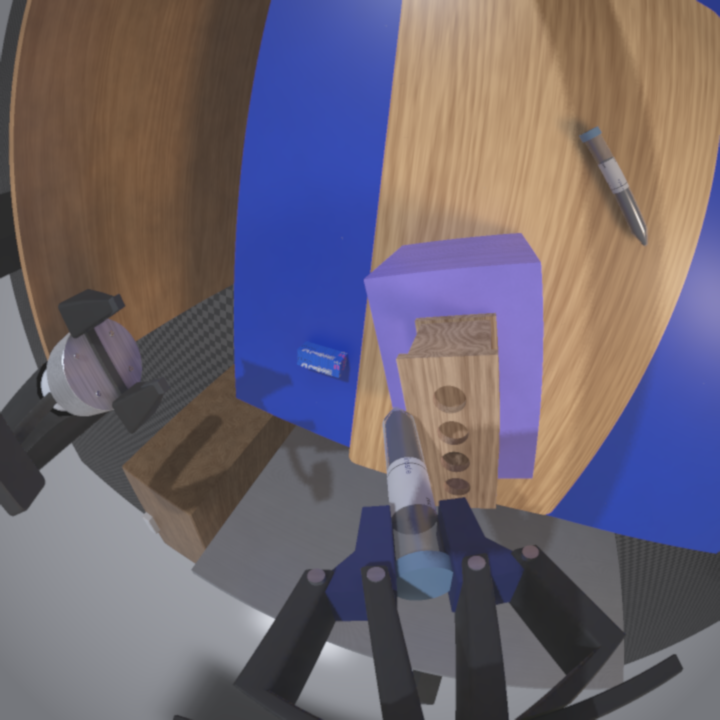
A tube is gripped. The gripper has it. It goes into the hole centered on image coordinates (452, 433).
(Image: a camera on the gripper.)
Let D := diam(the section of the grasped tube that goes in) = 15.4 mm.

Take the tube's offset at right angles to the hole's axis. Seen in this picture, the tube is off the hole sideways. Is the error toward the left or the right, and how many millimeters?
Toward the left, 32 mm
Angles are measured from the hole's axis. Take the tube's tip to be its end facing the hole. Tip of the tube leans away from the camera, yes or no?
Yes
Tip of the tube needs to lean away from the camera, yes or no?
No
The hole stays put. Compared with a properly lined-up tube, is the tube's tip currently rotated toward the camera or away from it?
The tip is rotated 12° away from the camera.
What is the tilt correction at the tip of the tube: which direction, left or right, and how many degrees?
Right, 17°
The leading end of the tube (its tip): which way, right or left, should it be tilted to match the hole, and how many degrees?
Right, 17°
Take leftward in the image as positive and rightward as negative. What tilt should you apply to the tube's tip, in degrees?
-17°
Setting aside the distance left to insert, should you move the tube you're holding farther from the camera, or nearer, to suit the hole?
Farther
